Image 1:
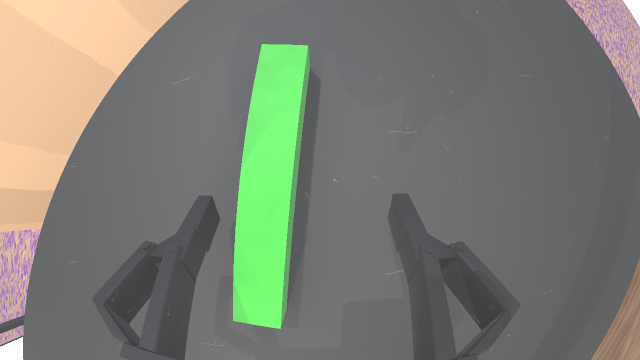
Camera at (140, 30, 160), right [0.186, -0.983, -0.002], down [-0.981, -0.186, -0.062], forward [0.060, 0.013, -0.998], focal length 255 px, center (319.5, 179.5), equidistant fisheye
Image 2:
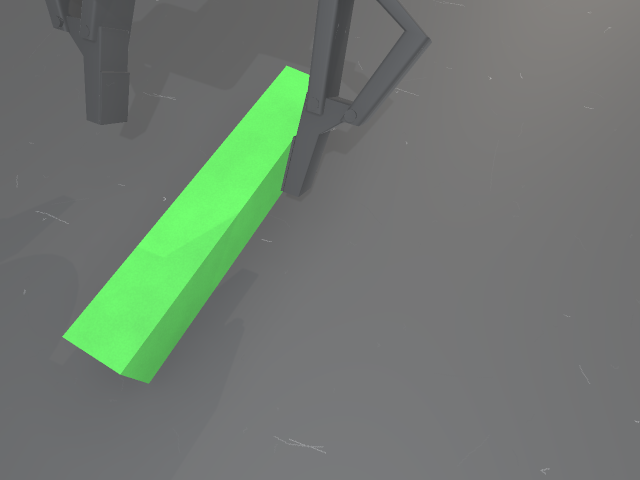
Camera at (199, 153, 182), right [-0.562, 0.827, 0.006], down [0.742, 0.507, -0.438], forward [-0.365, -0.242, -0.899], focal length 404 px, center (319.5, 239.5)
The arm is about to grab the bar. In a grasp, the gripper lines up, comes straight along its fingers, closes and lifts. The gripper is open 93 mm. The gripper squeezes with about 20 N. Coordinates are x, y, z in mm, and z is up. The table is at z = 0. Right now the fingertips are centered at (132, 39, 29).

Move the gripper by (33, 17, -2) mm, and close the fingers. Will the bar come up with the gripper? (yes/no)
yes
